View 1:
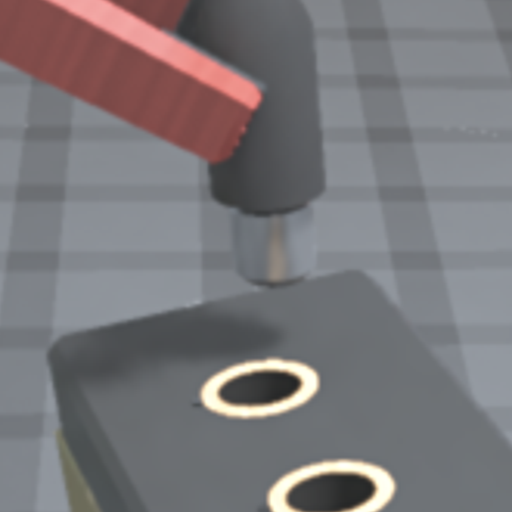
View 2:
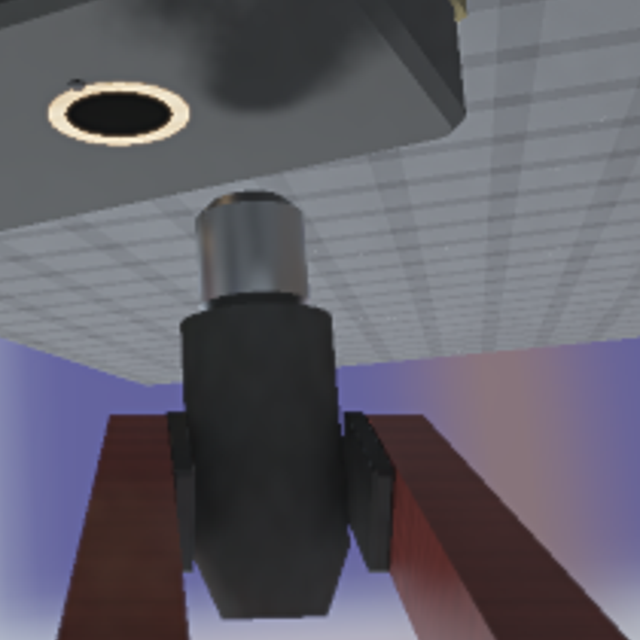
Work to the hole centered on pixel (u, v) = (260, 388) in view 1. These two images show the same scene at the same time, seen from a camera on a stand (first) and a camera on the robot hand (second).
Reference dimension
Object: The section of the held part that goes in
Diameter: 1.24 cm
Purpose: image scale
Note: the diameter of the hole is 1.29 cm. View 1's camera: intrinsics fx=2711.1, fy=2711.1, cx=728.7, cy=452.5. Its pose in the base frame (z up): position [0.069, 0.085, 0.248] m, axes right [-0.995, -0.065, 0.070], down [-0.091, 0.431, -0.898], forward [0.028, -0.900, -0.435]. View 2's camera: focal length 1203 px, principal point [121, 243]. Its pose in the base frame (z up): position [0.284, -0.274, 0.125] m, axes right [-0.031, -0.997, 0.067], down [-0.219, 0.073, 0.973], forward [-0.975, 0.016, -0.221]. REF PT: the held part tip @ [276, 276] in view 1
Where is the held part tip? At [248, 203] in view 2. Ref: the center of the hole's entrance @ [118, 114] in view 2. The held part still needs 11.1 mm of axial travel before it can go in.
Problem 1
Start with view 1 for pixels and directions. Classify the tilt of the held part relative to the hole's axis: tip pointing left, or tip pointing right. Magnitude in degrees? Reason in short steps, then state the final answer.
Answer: Tip at [276, 276]
30 mm back along its center line: [259, 85]
If it were straight, that would be at [248, 87]
The difference has a component of 10.7 px right
At about 7.01 px/mm, that's 10.7 / 7.01 = 1.5 mm
Its tail end leans asin(1.5 / 30) = 3° that way, so its tip points left
Final answer: 3° left

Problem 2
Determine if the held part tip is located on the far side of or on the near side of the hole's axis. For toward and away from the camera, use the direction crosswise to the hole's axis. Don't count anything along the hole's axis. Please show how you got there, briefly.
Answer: View 1: tip at [276, 276], hole at [260, 388]
View 2: tip at [248, 203], hole at [118, 114]
Let g be the gap along the axis, d the offset away from view 1's camera, and s the offset to the right in view 1
s ≈ 4.8 mm
In view 1 it looks 16.3 mm out along the axis: 0.89 g + 0.45 d = 16.3
In view 2 it looks 14.9 mm across the axis (right is positive): 0.95 d + 0.31 s = 14.9
Solving: g = 11.2 mm, d = 14.1 mm
Final answer: far side

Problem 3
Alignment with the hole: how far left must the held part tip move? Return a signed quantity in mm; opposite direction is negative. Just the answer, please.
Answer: 4.8

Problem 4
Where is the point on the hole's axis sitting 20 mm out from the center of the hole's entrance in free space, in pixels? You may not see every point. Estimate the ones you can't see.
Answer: [241, 264]

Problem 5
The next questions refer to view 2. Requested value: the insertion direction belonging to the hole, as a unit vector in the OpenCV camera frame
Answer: [0.00, -0.94, 0.33]

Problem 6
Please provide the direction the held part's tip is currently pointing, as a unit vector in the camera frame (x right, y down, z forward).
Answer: [-0.03, -0.96, 0.29]

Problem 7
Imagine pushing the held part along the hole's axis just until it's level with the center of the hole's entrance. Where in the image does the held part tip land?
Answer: [244, 115]

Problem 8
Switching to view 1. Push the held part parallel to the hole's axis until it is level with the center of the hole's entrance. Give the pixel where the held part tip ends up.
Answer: [286, 342]
